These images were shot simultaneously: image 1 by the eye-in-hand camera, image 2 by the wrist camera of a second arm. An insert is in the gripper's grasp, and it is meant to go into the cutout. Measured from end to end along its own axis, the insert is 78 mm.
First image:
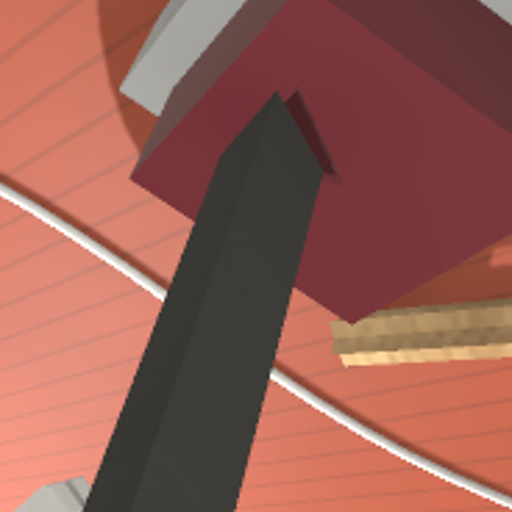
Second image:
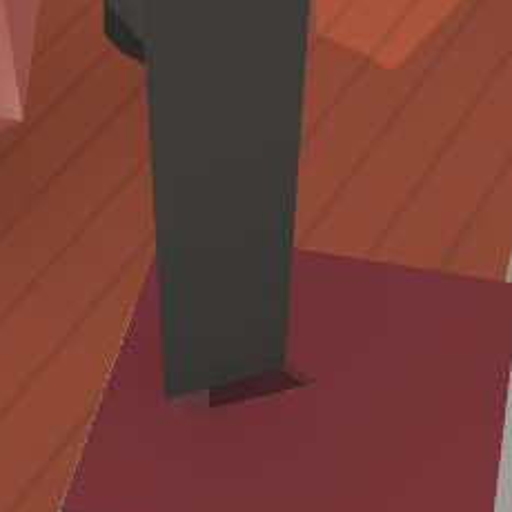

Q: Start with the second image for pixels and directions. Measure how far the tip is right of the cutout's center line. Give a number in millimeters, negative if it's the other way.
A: -2.0

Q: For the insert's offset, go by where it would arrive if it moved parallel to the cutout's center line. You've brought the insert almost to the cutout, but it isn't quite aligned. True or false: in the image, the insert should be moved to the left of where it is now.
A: False

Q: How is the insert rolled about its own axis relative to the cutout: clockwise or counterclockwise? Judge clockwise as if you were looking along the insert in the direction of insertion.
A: Counterclockwise

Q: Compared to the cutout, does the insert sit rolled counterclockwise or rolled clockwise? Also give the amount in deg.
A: Counterclockwise, 3°

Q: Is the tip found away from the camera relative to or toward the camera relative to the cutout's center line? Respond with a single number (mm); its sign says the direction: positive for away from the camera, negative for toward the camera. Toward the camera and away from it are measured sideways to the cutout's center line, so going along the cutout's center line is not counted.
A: 0.7

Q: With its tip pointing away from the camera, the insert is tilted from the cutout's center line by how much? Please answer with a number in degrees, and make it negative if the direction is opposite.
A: 0
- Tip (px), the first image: (273, 140)
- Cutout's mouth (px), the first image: (286, 144)
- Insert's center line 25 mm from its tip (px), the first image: (225, 283)
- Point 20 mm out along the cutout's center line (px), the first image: (251, 255)
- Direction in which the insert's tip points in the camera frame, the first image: [0.33, -0.70, 0.63]
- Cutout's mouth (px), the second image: (230, 368)
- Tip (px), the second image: (212, 356)
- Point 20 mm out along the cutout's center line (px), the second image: (232, 232)
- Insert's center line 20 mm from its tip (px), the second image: (211, 218)
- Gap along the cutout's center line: 1.1 mm
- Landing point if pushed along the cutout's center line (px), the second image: (212, 363)
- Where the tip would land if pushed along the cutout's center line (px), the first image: (274, 134)

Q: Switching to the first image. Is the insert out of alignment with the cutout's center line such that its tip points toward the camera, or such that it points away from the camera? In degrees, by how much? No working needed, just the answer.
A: 0°
